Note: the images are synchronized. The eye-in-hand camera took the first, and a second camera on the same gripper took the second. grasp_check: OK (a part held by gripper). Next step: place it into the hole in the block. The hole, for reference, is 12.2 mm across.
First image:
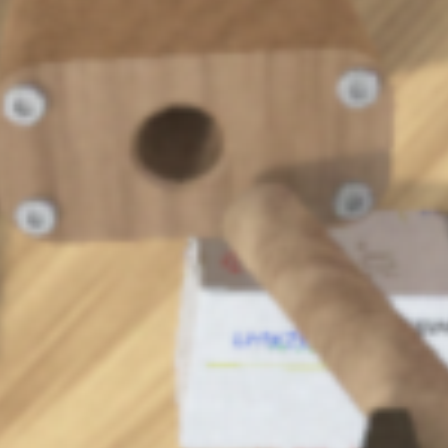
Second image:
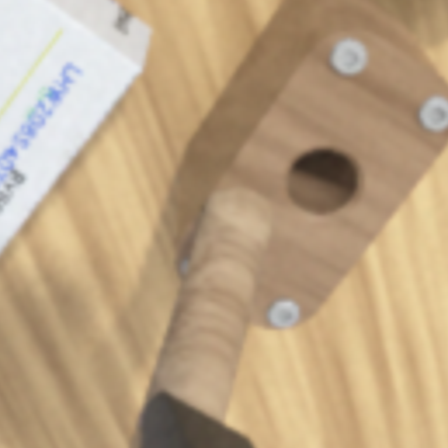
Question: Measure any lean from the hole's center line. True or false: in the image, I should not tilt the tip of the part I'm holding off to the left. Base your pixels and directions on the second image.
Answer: False
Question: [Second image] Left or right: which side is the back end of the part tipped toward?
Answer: Left
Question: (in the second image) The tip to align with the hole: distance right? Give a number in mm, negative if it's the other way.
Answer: 14.4
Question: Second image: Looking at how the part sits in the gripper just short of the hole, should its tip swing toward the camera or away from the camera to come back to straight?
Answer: Its tip should swing 14° away from the camera.
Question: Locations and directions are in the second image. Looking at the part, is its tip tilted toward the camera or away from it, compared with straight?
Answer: toward
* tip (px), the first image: (259, 217)
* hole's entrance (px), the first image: (181, 147)
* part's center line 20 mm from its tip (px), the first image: (328, 299)
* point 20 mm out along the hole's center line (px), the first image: (188, 227)
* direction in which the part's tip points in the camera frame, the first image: [-0.34, -0.43, 0.84]
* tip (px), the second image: (239, 213)
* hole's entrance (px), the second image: (322, 184)
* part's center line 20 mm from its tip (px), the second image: (214, 303)
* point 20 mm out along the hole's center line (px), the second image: (337, 242)
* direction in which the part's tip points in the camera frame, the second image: [0.22, -0.66, 0.72]
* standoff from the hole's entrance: 3.4 mm
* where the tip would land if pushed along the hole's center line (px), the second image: (238, 204)
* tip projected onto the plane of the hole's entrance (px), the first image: (257, 205)
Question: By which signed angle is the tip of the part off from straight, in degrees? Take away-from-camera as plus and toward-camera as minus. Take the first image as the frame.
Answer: -4°
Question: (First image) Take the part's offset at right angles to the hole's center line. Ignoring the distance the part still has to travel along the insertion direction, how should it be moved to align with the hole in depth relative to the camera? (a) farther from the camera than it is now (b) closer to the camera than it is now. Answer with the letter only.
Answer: b
